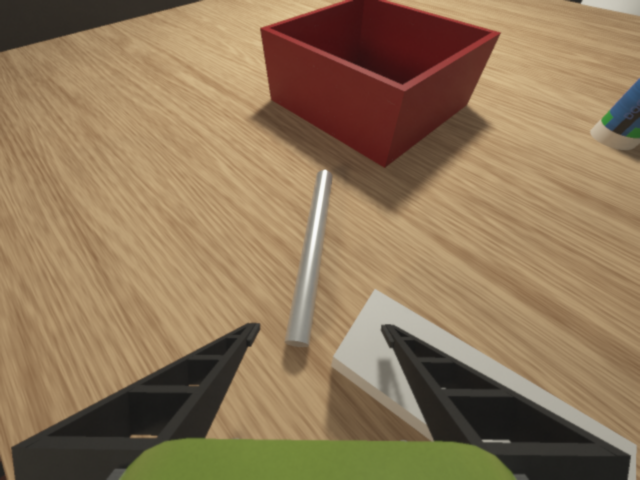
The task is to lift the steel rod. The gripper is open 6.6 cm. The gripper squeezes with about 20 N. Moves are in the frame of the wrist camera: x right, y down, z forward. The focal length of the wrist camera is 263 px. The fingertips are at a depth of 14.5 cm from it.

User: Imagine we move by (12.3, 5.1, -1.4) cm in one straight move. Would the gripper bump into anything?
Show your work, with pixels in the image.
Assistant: Path of the gripper's tip: (320, 326) to (567, 439)
Height above the table: 4.4 cm to 2.7 cm
After 8.6 cm, a finger hits the block at (405, 399).
Answer: Yes
